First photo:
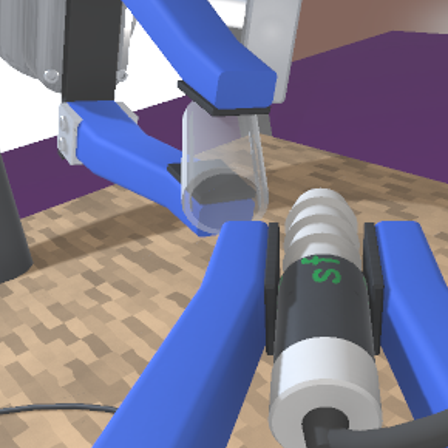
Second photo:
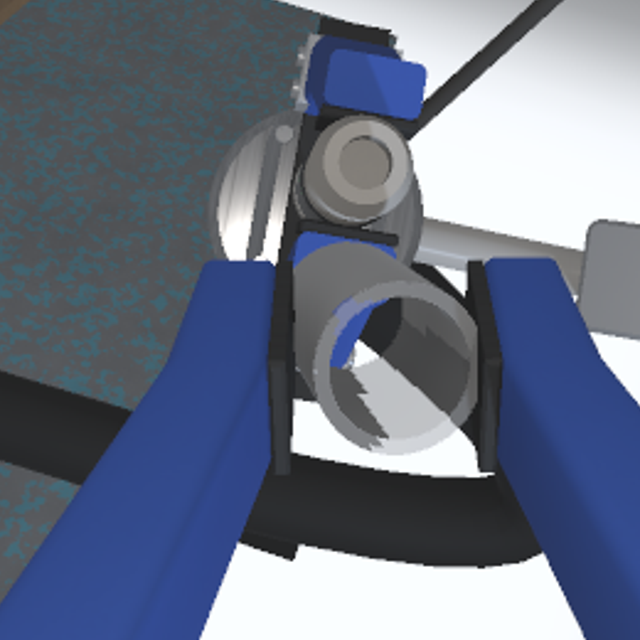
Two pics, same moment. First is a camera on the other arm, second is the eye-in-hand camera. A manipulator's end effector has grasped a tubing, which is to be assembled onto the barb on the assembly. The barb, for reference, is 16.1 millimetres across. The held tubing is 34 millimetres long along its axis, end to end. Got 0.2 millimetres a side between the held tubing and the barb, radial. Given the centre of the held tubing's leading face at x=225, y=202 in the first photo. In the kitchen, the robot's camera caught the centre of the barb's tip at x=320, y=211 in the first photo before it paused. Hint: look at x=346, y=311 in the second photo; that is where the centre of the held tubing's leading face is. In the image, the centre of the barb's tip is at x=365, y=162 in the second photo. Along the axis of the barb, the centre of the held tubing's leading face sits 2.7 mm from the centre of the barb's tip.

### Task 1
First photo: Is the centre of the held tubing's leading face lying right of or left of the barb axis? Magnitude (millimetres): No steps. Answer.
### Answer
Left, 21.9 mm
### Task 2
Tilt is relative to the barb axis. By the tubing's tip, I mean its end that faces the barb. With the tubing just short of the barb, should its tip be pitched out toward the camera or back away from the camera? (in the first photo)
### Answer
Out toward the camera
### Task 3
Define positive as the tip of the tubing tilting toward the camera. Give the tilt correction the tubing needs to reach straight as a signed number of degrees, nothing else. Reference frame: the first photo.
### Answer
7
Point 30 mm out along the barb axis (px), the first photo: x=319, y=151
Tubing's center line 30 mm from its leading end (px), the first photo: x=220, y=132
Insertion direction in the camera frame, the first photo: [-0.01, 0.47, -0.88]
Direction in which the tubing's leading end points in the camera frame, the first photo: [0.13, 0.58, -0.81]
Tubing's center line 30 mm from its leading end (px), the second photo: x=392, y=359
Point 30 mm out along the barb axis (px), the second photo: x=389, y=138
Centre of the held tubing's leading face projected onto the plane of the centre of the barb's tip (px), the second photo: x=345, y=310
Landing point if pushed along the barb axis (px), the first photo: x=224, y=208
